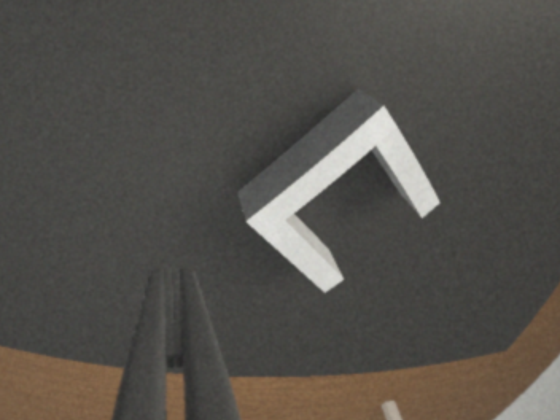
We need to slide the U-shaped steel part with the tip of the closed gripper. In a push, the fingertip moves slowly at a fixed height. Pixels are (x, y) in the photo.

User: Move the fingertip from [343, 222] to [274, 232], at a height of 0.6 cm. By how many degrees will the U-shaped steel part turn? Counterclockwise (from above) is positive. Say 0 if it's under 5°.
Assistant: -21

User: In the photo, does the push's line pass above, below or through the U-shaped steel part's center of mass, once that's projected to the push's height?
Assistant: Below it
